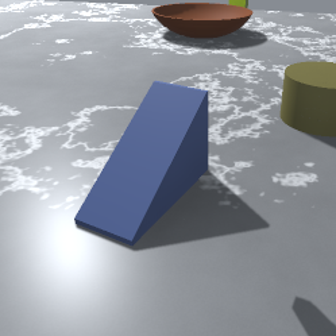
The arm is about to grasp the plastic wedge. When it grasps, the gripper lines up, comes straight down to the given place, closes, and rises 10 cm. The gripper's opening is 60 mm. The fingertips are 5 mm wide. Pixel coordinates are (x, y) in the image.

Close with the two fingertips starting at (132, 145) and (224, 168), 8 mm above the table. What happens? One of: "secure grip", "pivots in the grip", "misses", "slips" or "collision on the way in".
secure grip
